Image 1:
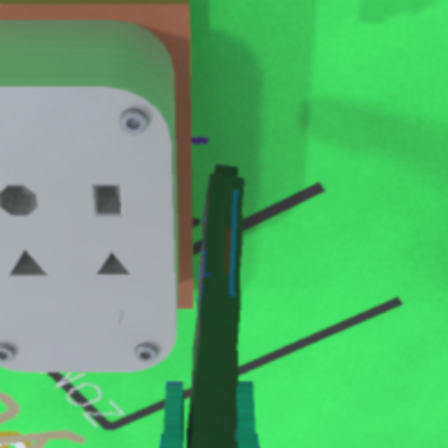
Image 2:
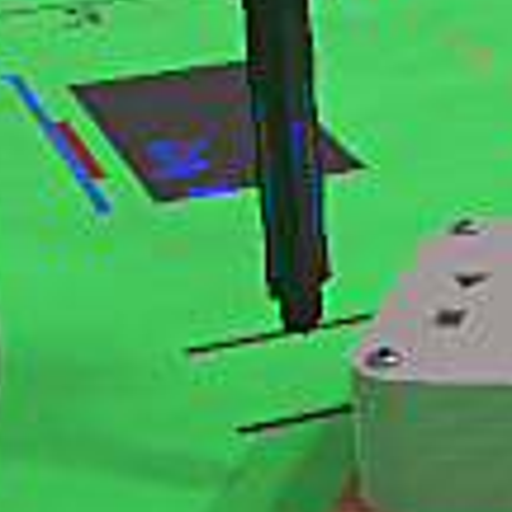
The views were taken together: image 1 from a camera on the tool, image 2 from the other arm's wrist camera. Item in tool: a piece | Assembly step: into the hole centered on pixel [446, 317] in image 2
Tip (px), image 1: (224, 179)
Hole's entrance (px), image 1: (107, 200)
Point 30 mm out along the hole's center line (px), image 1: (94, 330)
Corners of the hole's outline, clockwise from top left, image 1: (94, 185), (119, 185), (121, 215), (96, 215)
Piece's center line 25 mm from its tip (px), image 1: (219, 279)
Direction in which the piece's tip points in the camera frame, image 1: [0.04, -0.67, 0.74]
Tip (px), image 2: (302, 325)
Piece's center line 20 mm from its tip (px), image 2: (291, 184)
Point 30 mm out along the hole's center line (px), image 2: (429, 100)
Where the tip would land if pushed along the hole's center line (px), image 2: (303, 327)
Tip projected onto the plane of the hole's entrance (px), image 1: (224, 177)
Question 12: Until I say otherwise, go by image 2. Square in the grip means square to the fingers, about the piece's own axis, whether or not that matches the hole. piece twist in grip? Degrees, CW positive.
+7°
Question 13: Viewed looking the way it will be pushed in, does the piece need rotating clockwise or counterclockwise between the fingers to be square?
counterclockwise
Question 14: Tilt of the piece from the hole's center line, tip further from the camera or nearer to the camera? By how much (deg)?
3 deg further
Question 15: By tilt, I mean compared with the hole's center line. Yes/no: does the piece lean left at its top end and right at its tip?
no
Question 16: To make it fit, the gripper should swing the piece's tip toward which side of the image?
Right
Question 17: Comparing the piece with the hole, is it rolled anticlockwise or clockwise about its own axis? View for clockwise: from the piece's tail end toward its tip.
Clockwise
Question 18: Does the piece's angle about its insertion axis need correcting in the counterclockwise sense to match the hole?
Yes.
